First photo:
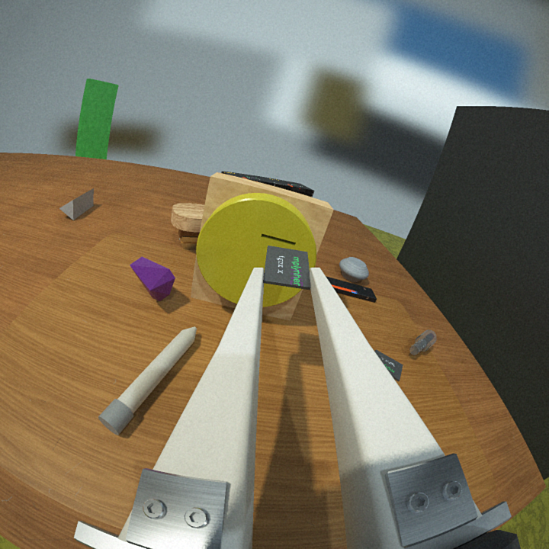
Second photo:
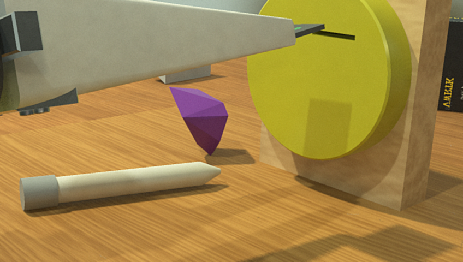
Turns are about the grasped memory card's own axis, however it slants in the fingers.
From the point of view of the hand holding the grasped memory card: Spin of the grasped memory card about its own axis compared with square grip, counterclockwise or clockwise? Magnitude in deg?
9 degrees clockwise

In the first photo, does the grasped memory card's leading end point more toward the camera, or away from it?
away
